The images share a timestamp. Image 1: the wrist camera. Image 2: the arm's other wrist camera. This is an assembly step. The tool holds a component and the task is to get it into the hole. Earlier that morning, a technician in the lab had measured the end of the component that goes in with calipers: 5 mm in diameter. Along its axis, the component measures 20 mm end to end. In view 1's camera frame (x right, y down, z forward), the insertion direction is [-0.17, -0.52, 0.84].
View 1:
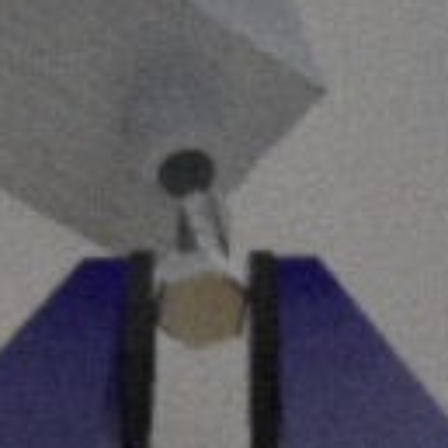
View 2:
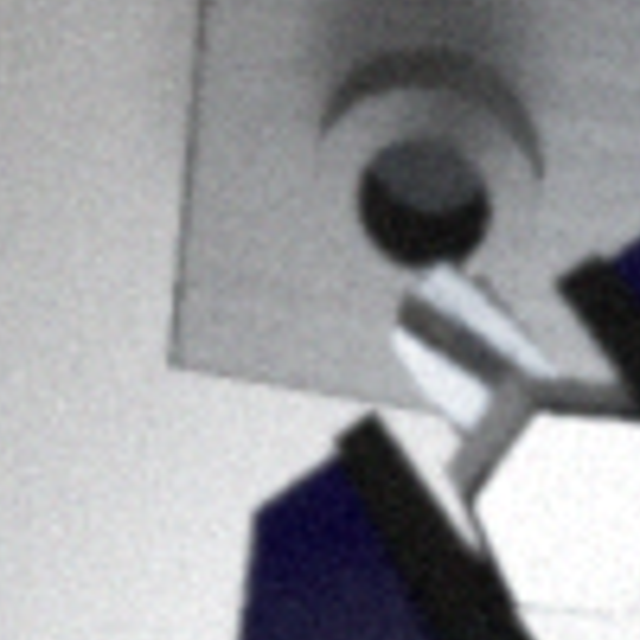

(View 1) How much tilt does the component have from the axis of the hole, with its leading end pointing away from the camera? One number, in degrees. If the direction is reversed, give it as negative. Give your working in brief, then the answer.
Leading end at (204, 212)
20 mm back along its center line: (201, 309)
If it were straight, that would be at (240, 348)
The difference has a component of 42.9 px closer to the camera
At about 8.83 px/mm, that's 42.9 / 8.83 = 4.9 mm
Its back end leans asin(4.9 / 20) = 14° that way, so its leading end points farther from the camera
Answer: 14
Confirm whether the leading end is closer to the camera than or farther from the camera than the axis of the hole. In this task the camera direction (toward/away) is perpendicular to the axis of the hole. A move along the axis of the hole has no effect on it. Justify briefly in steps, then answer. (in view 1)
View 1: leading end at (204, 212), hole at (186, 173)
View 2: leading end at (450, 321), hole at (423, 205)
Let g be the gap along the axis, d the offset away from view 1's camera, and s the offset to the right in view 1
s ≈ 0.7 mm
In view 1 it looks 4.0 mm out along the axis: 0.59 g + 0.8 d = 4.0
In view 2 it looks 4.4 mm out along the axis: 0.23 g - 0.57 d + 0.79 s = 4.4
Solving: g = 10.3 mm, d = -2.6 mm
Answer: Closer
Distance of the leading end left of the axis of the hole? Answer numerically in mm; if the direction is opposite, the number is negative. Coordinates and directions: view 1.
-0.7
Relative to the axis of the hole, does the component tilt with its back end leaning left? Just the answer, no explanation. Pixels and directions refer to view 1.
Yes
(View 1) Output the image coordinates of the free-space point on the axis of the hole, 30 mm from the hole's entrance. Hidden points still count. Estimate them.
(237, 370)
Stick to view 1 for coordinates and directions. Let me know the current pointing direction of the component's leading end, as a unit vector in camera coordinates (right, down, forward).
[-0.01, -0.33, 0.94]
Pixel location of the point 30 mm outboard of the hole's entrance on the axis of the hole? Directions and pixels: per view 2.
(400, 396)
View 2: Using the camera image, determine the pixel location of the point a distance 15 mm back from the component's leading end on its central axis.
(546, 460)
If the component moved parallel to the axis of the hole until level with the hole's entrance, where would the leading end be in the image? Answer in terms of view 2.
(455, 259)
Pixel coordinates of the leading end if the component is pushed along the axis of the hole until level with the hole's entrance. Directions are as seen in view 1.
(188, 151)
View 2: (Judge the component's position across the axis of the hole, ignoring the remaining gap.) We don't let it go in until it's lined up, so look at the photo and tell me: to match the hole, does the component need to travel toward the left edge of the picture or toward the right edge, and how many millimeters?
Toward the left edge, 1.4 mm
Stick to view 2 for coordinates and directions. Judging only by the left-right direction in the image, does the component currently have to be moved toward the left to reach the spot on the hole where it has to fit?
Yes
